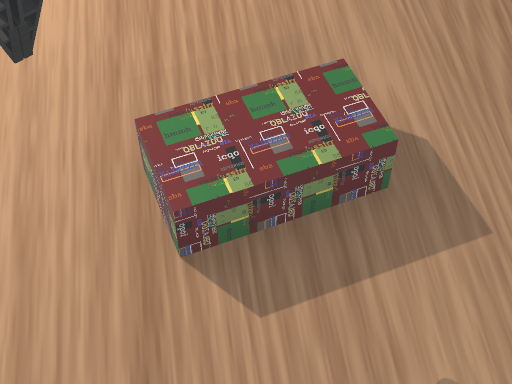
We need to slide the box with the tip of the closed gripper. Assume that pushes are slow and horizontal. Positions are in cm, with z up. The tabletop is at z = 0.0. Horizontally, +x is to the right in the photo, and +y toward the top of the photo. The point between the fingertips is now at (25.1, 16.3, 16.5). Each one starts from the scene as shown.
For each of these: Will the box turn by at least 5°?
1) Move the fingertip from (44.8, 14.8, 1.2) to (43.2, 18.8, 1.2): Yes
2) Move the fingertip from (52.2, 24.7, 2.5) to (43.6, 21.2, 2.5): No
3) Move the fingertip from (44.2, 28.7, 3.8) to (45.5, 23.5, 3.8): Yes
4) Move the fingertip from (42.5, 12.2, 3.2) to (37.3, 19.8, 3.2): Yes
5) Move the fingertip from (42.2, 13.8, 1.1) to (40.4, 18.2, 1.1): No
